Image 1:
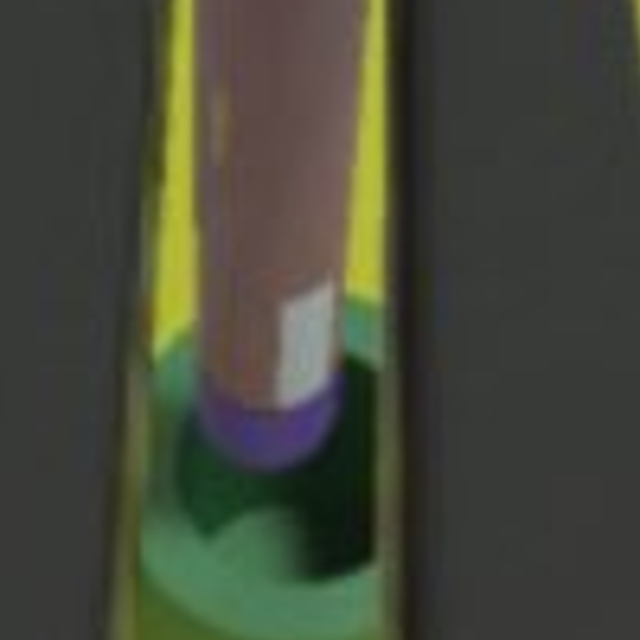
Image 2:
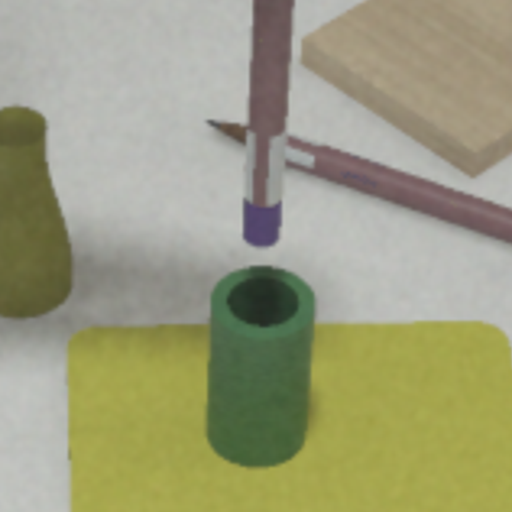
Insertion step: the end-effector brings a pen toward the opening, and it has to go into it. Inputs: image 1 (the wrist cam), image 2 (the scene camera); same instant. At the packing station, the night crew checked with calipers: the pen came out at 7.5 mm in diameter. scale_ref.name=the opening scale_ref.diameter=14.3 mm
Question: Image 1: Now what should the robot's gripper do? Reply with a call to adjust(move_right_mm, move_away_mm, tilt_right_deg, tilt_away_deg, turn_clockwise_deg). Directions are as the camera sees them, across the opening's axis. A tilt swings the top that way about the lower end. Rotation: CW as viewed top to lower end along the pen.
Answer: adjust(2.1, 1.1, 0, 0, 0)
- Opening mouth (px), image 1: (301, 463)
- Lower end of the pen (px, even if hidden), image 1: (265, 404)
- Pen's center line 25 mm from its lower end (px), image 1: (271, 254)
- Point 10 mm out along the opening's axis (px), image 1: (304, 412)
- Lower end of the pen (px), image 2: (261, 238)
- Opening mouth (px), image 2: (263, 301)
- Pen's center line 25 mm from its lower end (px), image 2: (266, 139)
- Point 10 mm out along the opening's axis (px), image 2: (265, 264)
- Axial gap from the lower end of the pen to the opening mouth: 14.6 mm
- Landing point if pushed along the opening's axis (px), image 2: (258, 294)
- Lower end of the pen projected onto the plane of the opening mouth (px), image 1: (262, 480)
